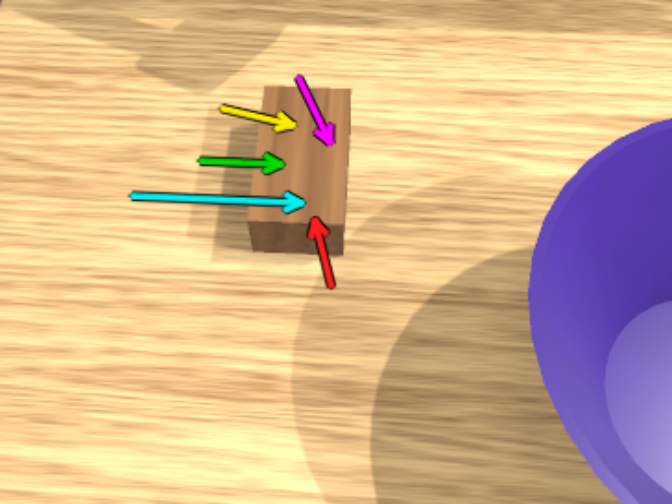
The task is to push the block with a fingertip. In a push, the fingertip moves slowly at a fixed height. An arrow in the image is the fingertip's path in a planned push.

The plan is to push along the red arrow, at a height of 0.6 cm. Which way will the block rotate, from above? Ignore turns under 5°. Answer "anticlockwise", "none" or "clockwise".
none

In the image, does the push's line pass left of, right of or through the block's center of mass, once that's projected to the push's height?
Through it

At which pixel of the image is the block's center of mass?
(303, 168)

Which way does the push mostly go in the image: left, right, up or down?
up
